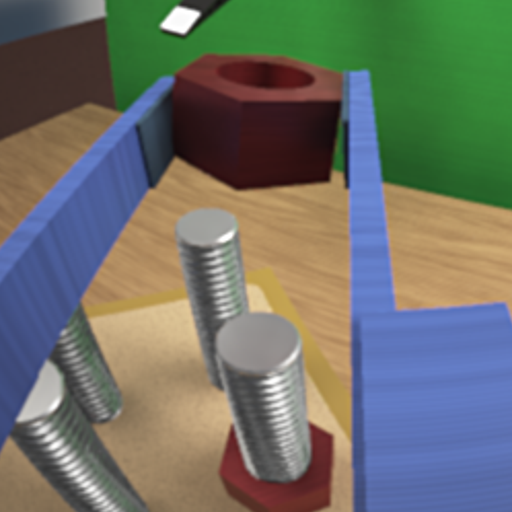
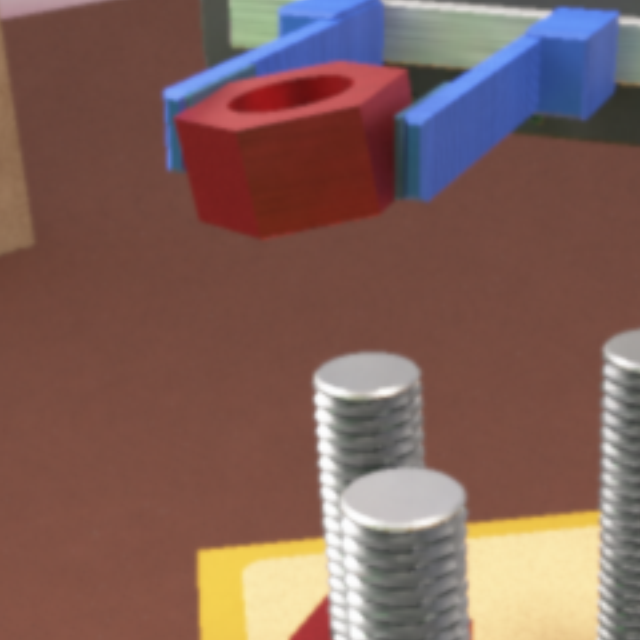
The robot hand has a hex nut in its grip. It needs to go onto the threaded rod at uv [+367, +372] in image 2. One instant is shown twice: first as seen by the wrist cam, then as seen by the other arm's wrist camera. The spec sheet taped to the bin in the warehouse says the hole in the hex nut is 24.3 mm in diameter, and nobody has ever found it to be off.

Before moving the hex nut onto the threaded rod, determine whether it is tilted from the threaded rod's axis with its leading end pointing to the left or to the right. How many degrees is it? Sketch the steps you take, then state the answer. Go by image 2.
Leading end at (312, 198)
20 mm back along its center line: (290, 95)
If it were straight, that would be at (305, 94)
The difference has a component of 14.5 px to the left
At about 5.38 px/mm, that's 14.5 / 5.38 = 2.7 mm
Its top leans asin(2.7 / 20) = 8° that way, so its leading end points to the right
Final answer: 8° right
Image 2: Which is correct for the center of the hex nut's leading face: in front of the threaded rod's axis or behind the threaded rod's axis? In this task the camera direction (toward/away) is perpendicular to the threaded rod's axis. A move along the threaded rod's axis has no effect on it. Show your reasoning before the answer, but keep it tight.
Image 2: leading end at (312, 198), threaded rod at (367, 372)
Image 1: leading end at (258, 151), threaded rod at (257, 339)
Let g be the gap along the axis, d the offset away from image 2's camera, and s the offset to the right in image 2
s ≈ -9.0 mm
In image 2 it looks 33.8 mm out along the axis: 0.92 g + 0.39 d + 0.01 s = 33.8
In image 1 it looks 45.9 mm out along the axis: 0.67 g - 0.73 d - 0.11 s = 45.9
Solving: g = 45.3 mm, d = -19.9 mm
Final answer: in front
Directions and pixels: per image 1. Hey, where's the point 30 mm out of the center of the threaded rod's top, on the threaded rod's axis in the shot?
(245, 253)
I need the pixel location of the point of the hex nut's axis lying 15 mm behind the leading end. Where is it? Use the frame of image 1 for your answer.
(263, 95)
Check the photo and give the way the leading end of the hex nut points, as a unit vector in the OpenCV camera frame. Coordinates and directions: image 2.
[0.17, 0.87, 0.47]
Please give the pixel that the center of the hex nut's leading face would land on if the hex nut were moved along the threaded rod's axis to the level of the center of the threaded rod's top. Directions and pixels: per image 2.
(327, 412)
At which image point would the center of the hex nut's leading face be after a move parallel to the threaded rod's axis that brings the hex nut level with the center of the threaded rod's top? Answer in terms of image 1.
(269, 286)
